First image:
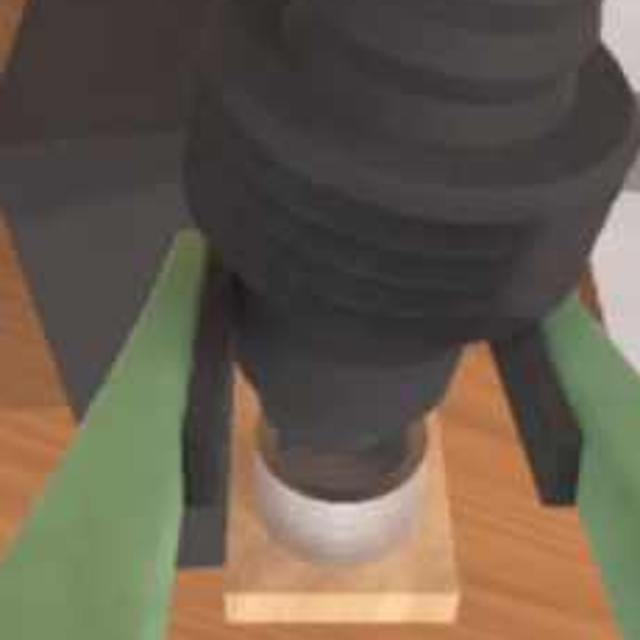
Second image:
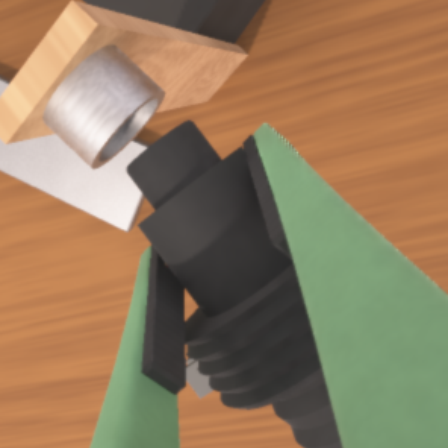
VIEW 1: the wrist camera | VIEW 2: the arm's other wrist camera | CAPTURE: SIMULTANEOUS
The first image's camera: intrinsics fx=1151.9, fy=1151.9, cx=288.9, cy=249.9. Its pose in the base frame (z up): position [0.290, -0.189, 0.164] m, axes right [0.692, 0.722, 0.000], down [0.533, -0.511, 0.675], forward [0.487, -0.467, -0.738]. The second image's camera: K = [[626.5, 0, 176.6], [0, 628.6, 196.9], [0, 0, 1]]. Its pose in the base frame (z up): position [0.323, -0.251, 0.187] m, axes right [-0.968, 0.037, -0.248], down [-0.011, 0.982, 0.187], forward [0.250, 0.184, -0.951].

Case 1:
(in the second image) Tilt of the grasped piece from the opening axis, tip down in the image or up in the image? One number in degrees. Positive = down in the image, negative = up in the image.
-9
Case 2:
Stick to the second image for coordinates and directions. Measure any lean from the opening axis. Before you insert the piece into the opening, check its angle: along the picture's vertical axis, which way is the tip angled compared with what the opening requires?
Up
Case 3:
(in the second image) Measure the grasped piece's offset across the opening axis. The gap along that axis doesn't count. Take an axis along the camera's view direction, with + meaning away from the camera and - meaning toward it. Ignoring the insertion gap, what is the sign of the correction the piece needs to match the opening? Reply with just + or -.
+
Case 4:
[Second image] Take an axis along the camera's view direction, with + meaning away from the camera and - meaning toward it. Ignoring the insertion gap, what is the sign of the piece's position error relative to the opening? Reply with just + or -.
-
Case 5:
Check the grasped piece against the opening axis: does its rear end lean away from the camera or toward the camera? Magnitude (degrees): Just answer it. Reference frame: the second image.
Away, 2°
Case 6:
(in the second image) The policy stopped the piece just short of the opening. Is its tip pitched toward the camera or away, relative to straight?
Its tip is pitched toward the camera.
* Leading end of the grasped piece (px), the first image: (324, 400)
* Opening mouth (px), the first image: (341, 431)
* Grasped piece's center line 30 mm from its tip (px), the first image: (404, 133)
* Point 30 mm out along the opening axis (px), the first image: (353, 176)
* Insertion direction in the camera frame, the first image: [0.00, 0.74, 0.67]
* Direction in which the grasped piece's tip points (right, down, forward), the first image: [-0.17, 0.72, 0.67]
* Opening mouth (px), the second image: (128, 130)
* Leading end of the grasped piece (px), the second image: (157, 144)
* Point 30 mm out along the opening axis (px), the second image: (275, 269)
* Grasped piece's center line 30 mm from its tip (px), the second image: (280, 306)
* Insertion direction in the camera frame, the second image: [-0.72, -0.69, 0.05]
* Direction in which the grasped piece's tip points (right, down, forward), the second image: [-0.60, -0.80, 0.01]
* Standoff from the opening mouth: 0.0047 m
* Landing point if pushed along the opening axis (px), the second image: (135, 122)
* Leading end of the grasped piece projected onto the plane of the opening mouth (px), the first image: (323, 433)
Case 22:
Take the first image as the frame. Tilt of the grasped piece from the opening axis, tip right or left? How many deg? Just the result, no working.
Left, 10°
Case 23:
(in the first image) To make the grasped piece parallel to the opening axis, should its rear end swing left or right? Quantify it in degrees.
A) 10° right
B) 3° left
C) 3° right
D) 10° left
D
